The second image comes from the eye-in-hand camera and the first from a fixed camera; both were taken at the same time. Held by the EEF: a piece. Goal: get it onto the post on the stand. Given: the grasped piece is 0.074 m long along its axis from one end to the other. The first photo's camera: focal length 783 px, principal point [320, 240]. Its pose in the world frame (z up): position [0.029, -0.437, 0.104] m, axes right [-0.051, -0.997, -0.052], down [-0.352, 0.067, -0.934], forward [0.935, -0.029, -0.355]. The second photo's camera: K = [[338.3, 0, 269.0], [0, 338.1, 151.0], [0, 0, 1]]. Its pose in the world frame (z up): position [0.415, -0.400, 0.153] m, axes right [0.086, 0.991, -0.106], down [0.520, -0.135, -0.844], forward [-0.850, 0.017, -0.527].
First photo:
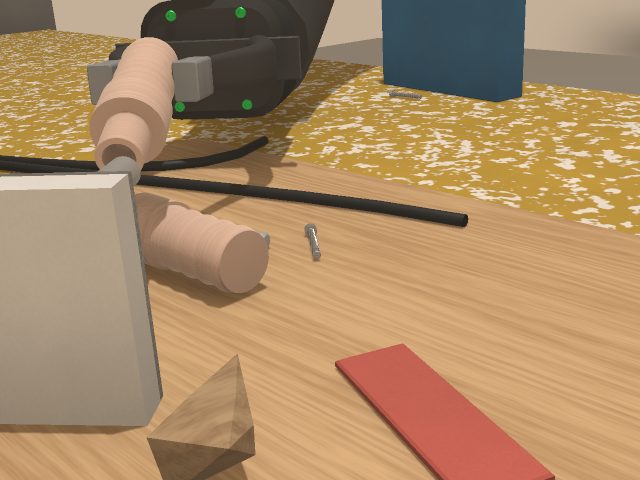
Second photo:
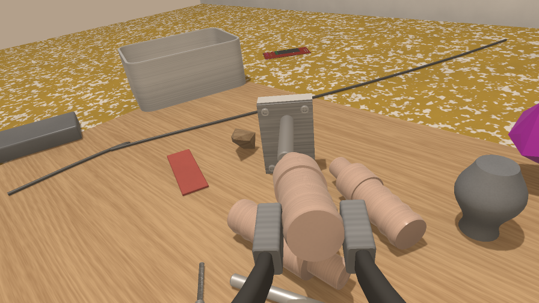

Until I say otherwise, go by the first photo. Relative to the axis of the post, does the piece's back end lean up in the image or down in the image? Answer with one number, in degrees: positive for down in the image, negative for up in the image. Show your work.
Leading end at [119, 158]
50 mm back along its center line: [142, 89]
If it were straight, that would be at [165, 122]
The difference has a component of 33.6 px up in the image
At about 2.79 px/mm, that's 33.6 / 2.79 = 12.0 mm
Its back end leans asin(12.0 / 50) = 14° that way, so its leading end points down in the image
So: -14

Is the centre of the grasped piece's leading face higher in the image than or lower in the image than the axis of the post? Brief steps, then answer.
Leading end at [119, 158], post at [125, 171]
Gap along the axis ≈ 8.4 mm
Pushed straight on, it lands at [109, 166]
Its miss has a component of 4.5 px up in the image
Scale that way ≈ 3.33 px/mm
Offset = 4.5 / 3.33 = 1.4 mm
So: Higher

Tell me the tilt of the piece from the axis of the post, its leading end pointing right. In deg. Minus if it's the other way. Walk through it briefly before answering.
Leading end at [119, 158]
50 mm back along its center line: [142, 89]
If it were straight, that would be at [165, 122]
The difference has a component of 19.2 px left
At about 2.73 px/mm, that's 19.2 / 2.73 = 7.0 mm
Its back end leans asin(7.0 / 50) = 8° that way, so its leading end points right
So: 8

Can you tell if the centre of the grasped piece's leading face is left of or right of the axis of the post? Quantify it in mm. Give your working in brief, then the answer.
Leading end at [119, 158], post at [125, 171]
Gap along the axis ≈ 8.4 mm
Pushed straight on, it lands at [109, 166]
Its miss has a component of 15.7 px left
Scale that way ≈ 3.33 px/mm
Offset = 15.7 / 3.33 = 4.7 mm
So: Left, 4.7 mm
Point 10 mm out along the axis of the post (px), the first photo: [136, 162]
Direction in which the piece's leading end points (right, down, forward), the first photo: [0.04, 0.57, -0.82]
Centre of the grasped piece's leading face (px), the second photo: [293, 164]
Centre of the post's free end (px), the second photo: [285, 159]
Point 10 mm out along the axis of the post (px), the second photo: [284, 169]
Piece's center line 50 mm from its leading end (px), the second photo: [305, 204]
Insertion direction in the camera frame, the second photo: [0.06, -0.53, 0.84]
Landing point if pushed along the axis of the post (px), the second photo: [293, 156]

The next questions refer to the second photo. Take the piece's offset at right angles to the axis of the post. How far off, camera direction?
2.1 mm too close to the camera.

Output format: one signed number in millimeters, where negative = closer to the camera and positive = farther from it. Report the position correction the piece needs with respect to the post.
2.1

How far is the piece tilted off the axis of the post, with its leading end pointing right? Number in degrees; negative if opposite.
-6

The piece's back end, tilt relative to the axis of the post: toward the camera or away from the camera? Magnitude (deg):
Toward, 15°

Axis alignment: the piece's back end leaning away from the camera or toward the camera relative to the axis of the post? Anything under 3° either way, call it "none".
Toward
